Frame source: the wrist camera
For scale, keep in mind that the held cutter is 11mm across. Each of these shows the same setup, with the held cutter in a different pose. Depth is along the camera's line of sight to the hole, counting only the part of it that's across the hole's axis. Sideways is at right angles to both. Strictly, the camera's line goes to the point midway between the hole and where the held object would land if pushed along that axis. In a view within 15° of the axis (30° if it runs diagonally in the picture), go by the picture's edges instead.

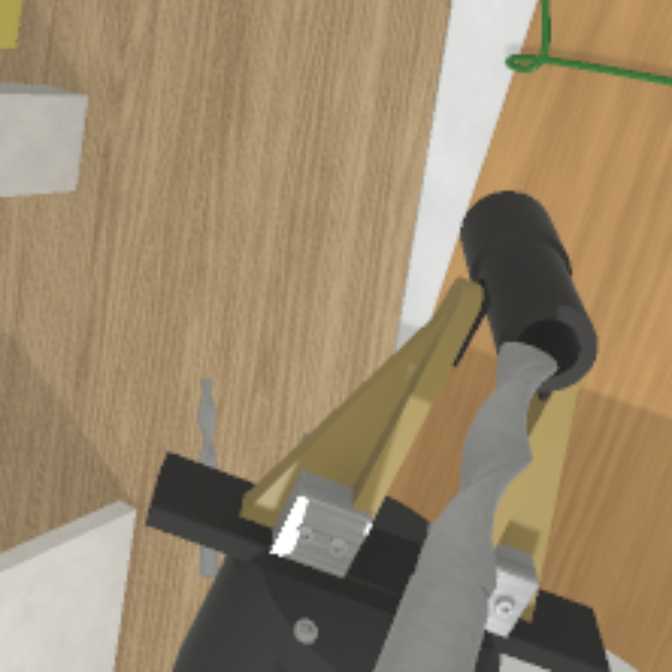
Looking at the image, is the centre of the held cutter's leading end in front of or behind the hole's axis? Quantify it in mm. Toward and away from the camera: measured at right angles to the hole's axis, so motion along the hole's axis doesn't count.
In front, 1.8 mm
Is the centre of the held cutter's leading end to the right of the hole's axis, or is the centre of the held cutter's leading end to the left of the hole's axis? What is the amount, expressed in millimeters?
Left, 3.8 mm

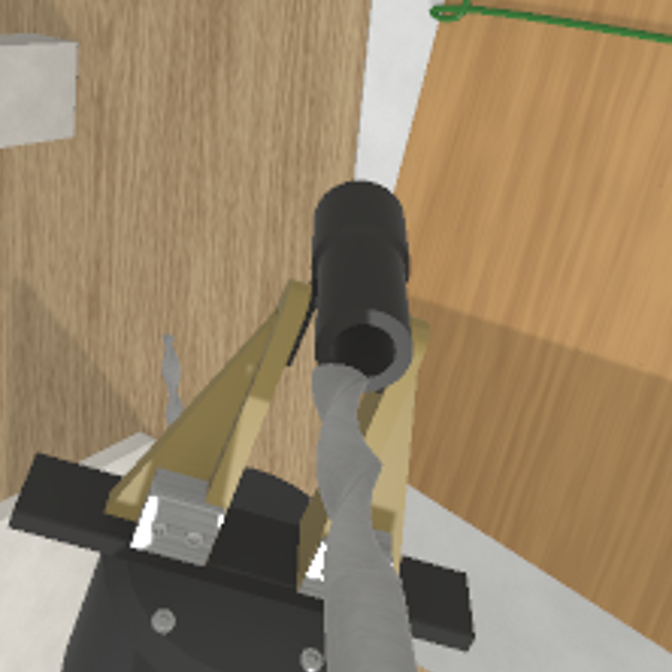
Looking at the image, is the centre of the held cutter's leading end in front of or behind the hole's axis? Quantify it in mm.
Behind, 5.1 mm
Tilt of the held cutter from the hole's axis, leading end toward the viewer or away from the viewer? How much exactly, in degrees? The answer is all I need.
Away, 9°
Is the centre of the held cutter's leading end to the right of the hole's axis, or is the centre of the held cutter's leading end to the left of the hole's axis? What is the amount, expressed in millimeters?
Left, 4.8 mm

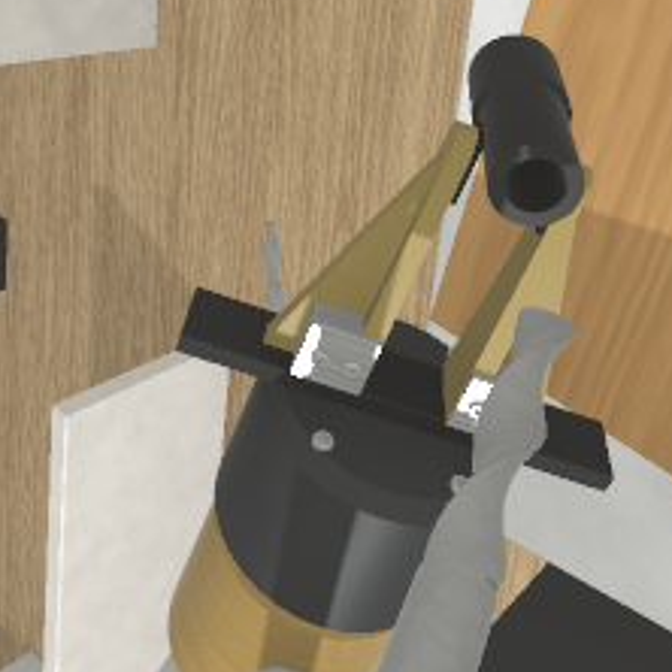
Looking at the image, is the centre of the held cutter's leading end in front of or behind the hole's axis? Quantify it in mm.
Behind, 14.9 mm
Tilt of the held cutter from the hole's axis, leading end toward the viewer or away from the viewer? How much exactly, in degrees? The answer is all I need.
Away, 6°
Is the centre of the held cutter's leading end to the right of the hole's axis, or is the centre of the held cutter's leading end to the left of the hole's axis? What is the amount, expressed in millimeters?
Left, 2.4 mm

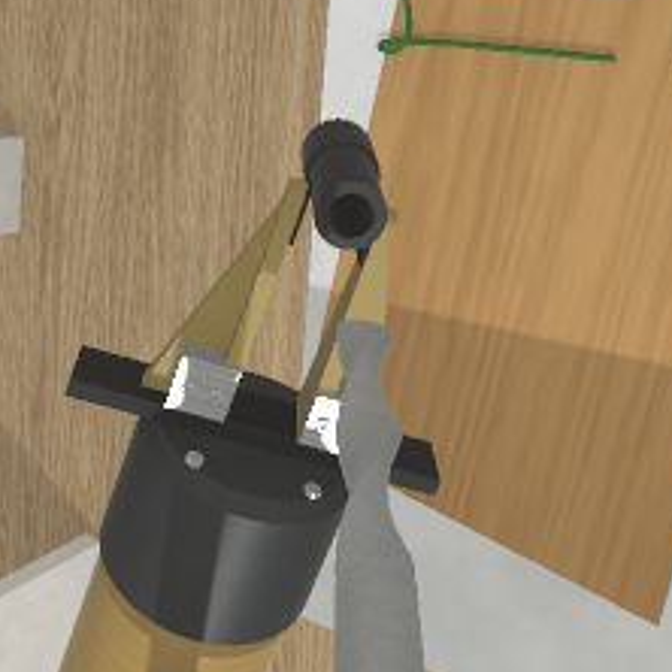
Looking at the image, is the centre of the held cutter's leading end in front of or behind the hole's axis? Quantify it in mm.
In front, 3.7 mm
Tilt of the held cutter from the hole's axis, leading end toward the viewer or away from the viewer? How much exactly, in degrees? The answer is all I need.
Toward, 4°
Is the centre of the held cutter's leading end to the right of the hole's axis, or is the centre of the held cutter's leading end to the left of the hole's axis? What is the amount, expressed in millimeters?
Left, 2.0 mm

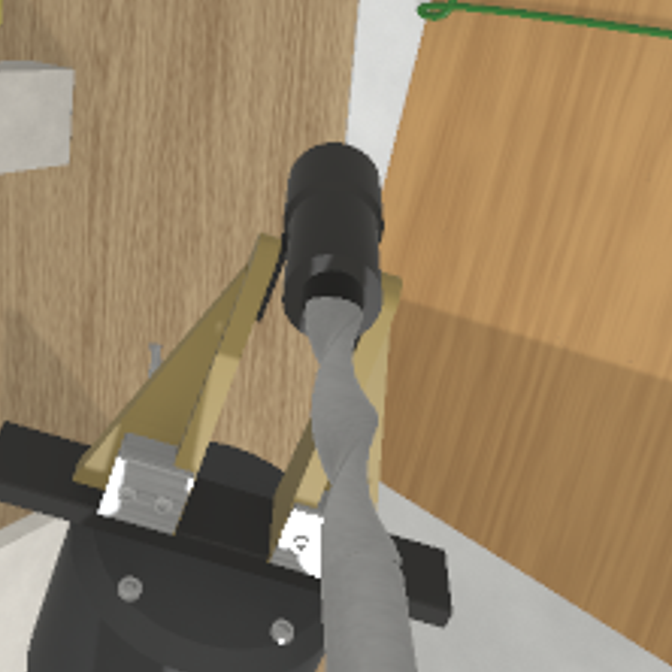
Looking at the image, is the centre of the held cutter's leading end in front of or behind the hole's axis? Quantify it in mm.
Behind, 1.6 mm
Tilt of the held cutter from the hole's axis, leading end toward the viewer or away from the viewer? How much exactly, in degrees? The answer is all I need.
Toward, 4°
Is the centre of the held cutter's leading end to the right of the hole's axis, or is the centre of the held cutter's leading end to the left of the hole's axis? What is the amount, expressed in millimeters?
Right, 0.2 mm
